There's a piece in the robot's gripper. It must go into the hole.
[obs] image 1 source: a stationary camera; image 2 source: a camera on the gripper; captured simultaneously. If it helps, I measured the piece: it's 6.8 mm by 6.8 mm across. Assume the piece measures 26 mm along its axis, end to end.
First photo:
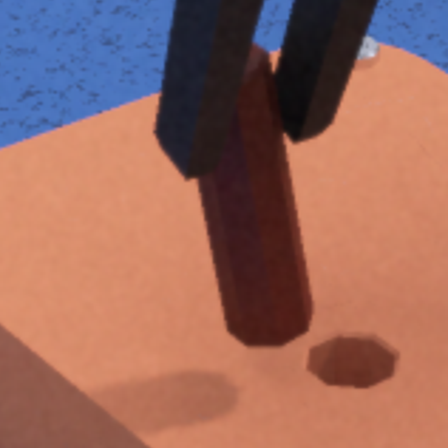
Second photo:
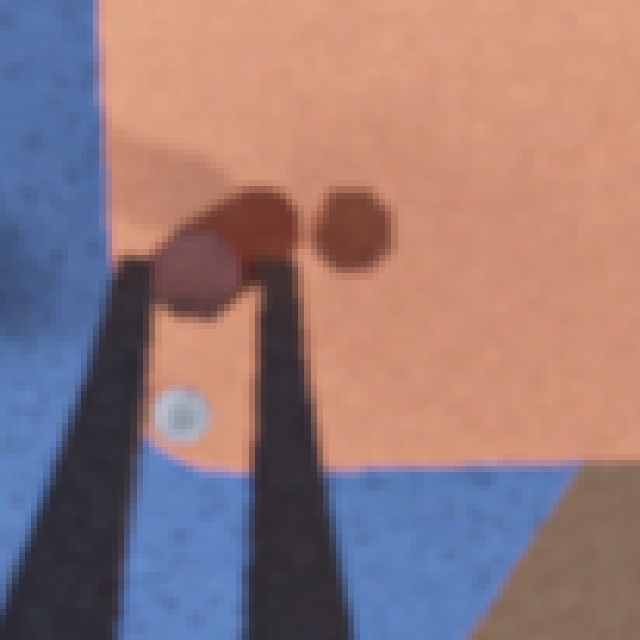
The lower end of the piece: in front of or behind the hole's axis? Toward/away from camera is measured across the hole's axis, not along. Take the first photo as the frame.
in front

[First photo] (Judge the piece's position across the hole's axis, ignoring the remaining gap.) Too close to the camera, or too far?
Too close.

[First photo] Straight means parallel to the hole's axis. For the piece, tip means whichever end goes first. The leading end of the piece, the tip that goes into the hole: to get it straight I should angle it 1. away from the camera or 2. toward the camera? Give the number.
2

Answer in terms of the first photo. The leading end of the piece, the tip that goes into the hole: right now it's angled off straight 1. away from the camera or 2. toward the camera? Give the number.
1

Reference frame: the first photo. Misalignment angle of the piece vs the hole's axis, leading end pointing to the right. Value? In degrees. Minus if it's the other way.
10

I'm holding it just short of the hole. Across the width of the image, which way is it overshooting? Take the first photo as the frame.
To the left.

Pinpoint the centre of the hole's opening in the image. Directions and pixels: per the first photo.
(351, 359)

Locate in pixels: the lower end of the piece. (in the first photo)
(271, 324)

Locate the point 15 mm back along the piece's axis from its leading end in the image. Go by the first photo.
(243, 176)

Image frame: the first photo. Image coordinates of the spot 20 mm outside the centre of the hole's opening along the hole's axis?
(363, 155)

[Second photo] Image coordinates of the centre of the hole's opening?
(350, 231)

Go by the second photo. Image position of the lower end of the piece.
(262, 227)

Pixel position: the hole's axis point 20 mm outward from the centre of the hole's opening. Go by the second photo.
(356, 280)

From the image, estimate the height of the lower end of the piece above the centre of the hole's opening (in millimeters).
5.6

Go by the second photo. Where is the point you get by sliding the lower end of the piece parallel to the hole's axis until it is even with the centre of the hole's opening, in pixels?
(263, 214)

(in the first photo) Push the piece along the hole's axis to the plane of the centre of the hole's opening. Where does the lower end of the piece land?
(269, 380)

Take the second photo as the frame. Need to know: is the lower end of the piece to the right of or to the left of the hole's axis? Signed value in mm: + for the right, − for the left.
-7.5

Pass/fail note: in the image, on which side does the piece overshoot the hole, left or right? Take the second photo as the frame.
Left
